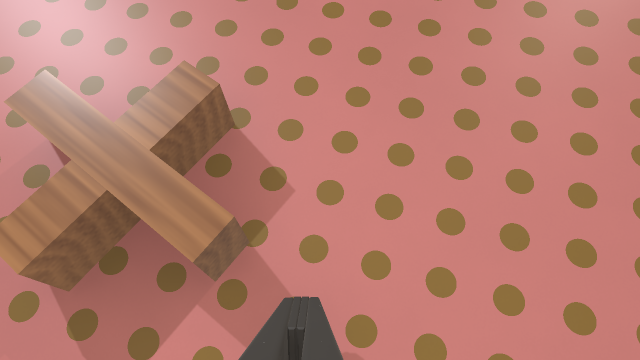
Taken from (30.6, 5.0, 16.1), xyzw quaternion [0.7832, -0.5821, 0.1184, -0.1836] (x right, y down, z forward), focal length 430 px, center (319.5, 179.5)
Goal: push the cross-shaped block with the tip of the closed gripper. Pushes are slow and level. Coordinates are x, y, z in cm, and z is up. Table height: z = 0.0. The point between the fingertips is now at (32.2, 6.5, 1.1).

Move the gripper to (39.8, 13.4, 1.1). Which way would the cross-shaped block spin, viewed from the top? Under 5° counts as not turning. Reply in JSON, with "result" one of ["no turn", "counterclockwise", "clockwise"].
{"result": "counterclockwise"}
